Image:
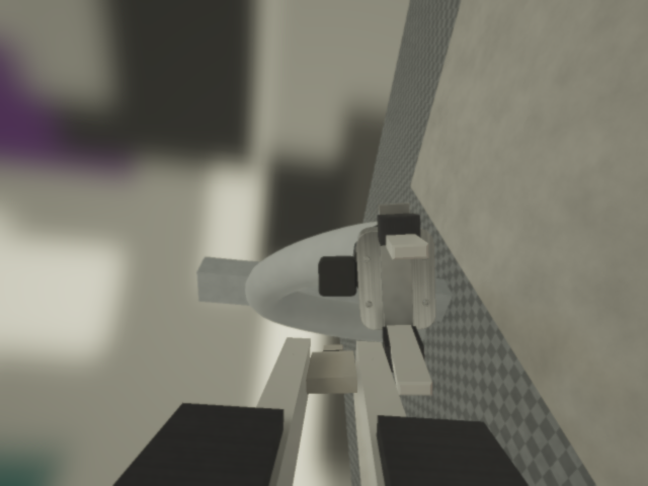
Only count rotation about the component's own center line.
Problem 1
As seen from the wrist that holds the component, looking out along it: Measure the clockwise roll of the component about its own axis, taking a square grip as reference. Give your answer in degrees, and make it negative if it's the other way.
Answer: -5
